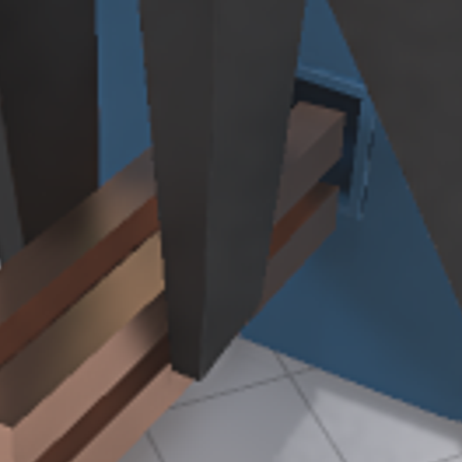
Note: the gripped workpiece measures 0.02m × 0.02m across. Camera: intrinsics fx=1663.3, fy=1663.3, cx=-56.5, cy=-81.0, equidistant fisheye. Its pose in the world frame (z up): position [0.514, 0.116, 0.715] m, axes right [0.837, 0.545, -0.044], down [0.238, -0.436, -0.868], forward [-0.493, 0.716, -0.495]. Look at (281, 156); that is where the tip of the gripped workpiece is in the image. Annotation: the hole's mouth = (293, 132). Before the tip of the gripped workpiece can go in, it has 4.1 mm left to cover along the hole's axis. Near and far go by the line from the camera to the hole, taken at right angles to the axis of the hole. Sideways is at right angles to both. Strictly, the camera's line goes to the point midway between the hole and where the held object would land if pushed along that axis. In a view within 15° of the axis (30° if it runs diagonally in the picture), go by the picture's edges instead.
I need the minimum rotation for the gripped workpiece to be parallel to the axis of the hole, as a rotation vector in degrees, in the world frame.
[9, 0, 0]
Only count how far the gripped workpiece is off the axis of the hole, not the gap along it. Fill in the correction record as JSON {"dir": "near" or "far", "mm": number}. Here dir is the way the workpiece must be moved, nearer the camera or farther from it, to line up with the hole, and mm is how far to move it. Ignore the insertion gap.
{"dir": "near", "mm": 1.7}
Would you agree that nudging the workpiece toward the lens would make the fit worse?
No
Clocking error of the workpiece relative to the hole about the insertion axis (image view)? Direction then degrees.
CCW 5.2 deg
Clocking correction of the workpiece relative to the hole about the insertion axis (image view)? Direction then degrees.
CW 5.2 deg
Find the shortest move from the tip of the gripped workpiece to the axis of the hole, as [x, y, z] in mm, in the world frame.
[0.0, 0.0, 1.9]
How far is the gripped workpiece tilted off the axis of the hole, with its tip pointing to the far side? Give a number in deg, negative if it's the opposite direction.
8.0
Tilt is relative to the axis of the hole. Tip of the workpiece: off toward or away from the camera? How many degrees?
Away, 8.0°
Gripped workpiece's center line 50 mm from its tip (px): (119, 308)
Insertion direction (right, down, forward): [0.59, -0.42, 0.69]
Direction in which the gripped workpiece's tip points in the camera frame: [0.58, -0.29, 0.76]
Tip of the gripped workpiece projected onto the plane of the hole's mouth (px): (292, 142)
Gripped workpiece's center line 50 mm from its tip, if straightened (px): (113, 351)
